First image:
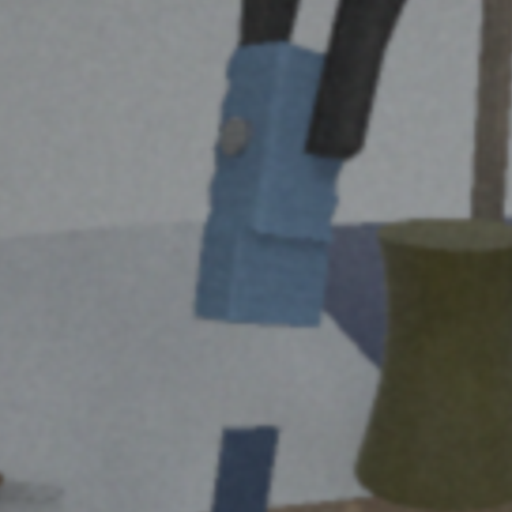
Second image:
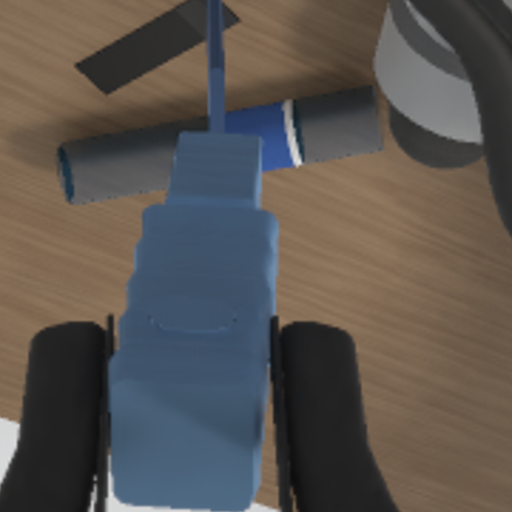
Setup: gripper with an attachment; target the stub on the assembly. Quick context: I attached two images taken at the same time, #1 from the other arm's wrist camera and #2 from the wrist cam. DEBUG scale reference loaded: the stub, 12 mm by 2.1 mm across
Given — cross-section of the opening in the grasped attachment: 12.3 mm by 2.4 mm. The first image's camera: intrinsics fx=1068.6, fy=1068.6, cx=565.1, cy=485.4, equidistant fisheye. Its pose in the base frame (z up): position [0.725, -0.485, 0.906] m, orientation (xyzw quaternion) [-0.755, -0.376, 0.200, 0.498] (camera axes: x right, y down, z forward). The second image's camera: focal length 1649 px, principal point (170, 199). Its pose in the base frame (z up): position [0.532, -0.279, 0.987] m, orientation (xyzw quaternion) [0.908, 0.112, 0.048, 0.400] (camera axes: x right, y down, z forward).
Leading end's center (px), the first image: (257, 322)
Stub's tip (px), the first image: (252, 428)
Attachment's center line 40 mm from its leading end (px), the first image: (290, 77)
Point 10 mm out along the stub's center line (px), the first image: (261, 369)
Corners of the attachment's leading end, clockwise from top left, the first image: (191, 317), (283, 322), (321, 328), (228, 323)
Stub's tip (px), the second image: (216, 110)
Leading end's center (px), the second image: (219, 203)
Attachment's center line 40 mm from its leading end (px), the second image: (185, 423)
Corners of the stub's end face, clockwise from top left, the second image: (208, 69), (225, 69), (225, 150), (209, 150)
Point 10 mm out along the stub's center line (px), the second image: (218, 151)
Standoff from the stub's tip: 17.6 mm
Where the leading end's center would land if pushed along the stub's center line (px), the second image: (217, 128)
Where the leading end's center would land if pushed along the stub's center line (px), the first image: (239, 428)

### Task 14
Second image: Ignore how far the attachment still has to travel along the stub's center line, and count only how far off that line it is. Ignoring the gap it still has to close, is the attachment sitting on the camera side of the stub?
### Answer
No

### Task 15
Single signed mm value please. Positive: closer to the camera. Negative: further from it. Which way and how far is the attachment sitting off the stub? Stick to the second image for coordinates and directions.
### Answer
-2.7

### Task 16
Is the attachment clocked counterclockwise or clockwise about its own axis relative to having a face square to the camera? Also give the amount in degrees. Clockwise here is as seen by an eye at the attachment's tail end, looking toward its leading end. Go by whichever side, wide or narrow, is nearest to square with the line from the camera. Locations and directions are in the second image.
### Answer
Counterclockwise, 7 degrees

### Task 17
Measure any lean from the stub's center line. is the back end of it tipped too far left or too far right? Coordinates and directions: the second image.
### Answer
left

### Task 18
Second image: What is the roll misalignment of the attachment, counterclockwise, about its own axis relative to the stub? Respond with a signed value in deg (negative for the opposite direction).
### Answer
-1

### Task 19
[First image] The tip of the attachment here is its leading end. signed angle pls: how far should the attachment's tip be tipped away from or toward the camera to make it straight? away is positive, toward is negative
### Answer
+4°

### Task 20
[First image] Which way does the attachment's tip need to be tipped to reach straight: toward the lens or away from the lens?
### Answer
Away from the lens, by 4°.
